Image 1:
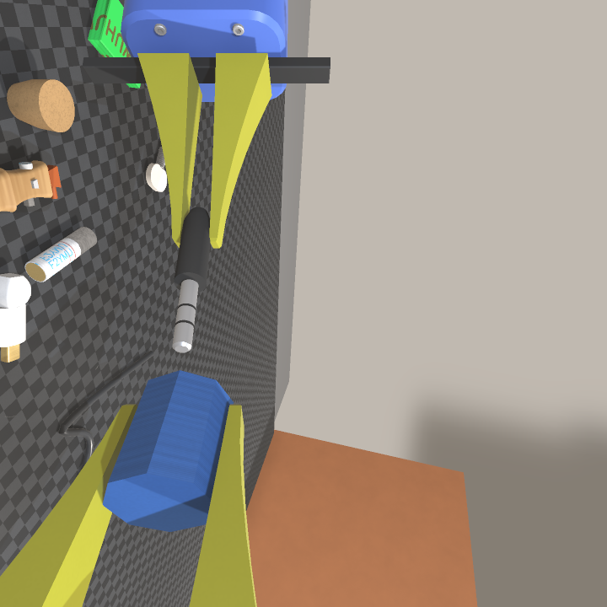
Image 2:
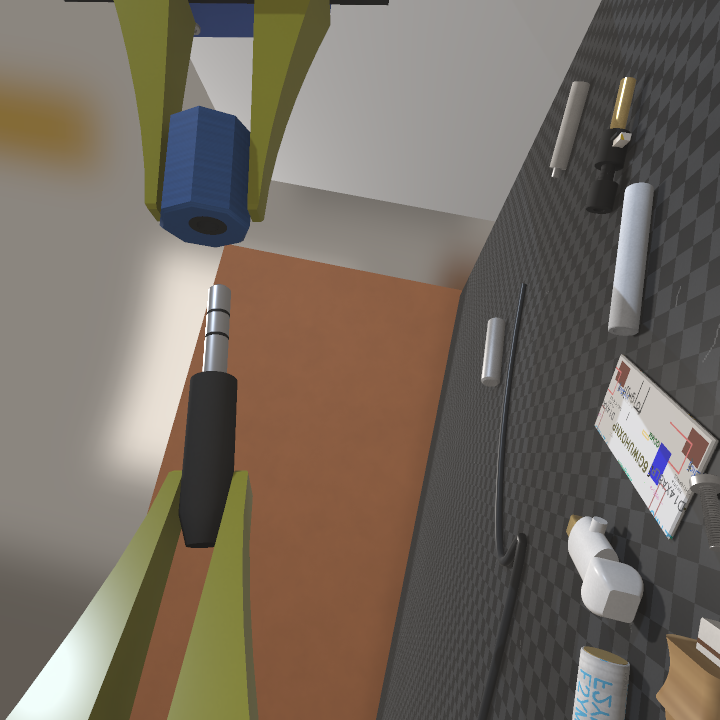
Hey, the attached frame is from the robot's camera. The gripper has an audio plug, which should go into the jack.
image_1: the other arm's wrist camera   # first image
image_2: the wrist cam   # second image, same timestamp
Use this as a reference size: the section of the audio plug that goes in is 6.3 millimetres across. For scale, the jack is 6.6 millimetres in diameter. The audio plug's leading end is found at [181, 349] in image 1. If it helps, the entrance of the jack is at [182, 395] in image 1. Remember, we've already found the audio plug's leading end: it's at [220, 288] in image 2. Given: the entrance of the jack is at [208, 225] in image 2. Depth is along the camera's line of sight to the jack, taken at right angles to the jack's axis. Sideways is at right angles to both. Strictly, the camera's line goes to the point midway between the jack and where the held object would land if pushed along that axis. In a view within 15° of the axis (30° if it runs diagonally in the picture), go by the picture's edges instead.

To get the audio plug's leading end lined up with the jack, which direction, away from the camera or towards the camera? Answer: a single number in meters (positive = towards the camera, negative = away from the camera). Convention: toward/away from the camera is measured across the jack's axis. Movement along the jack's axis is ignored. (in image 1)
0.0018
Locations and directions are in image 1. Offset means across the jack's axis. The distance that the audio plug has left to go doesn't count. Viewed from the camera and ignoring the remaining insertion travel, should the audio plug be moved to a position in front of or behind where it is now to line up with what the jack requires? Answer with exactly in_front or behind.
in_front
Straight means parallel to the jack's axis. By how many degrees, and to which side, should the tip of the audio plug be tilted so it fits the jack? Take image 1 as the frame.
9° to the left
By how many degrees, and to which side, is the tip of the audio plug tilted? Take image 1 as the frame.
9° to the right
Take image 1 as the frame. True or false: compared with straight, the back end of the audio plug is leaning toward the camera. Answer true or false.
true
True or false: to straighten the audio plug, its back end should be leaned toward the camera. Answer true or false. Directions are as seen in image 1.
false
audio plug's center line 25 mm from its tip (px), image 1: [188, 293]
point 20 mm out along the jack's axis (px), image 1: [196, 349]
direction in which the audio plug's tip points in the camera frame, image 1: [0.07, 0.78, -0.63]
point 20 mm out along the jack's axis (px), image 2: [203, 287]
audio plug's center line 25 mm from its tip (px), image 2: [215, 364]
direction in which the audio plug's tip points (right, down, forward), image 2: [-0.08, -0.88, 0.46]
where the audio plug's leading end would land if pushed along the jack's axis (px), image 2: [224, 225]
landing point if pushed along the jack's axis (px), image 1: [166, 395]
